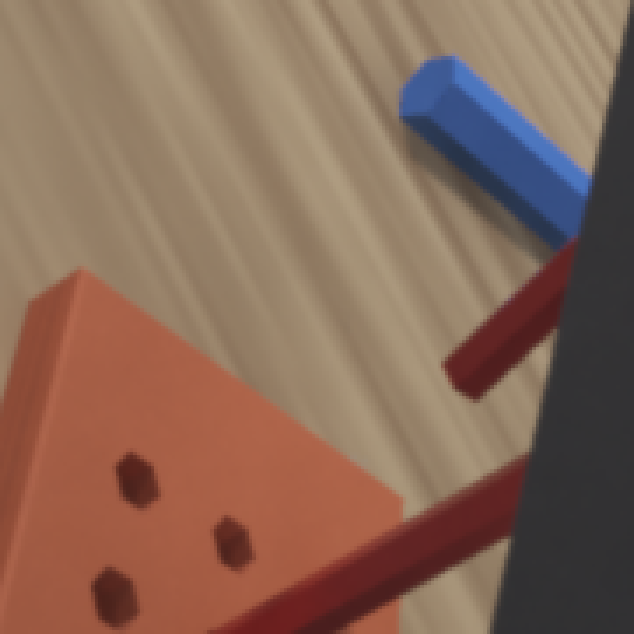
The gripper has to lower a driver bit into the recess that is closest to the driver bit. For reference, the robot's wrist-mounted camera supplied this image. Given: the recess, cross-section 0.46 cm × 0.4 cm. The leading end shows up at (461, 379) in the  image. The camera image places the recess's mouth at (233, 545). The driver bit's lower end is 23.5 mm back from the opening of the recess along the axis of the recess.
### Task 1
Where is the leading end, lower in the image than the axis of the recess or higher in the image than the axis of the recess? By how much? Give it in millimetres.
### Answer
higher, 1.9 mm
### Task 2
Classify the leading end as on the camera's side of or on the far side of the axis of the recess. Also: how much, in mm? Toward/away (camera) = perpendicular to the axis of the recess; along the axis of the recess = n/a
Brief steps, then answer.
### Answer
Leading end at (461, 379), recess at (233, 545)
Gap along the axis ≈ 23.5 mm
Pushed straight in, it lands at (216, 524)
Its miss has a component of 7.3 px towards the camera
Scale that way ≈ 8.86 px/mm
Offset = 7.3 / 8.86 = 0.8 mm
Final answer: camera's side, 0.8 mm
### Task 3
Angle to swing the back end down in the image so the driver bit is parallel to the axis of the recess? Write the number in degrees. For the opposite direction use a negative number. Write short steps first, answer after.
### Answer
Leading end at (461, 379)
10 mm back along its center line: (558, 289)
If it were straight, that would be at (573, 313)
The difference has a component of 28.4 px up in the image
At about 14.95 px/mm, that's 28.4 / 14.95 = 1.9 mm
Its back end leans asin(1.9 / 10) = 11° that way, so its leading end points down in the image
Final answer: 11
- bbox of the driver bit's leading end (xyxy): [440, 355, 482, 403]
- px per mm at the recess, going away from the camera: 8.8
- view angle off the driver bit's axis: 61°
